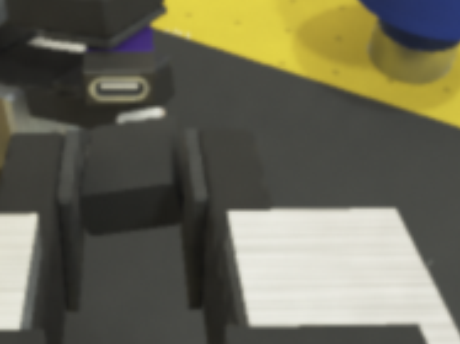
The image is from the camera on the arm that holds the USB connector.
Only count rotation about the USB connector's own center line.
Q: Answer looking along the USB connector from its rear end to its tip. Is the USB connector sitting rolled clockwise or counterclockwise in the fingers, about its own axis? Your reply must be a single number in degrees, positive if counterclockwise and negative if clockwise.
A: 12.5
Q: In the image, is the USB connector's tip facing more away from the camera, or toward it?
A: away
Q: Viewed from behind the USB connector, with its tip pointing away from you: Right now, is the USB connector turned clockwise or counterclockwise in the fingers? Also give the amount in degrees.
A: counterclockwise, 12.5 degrees
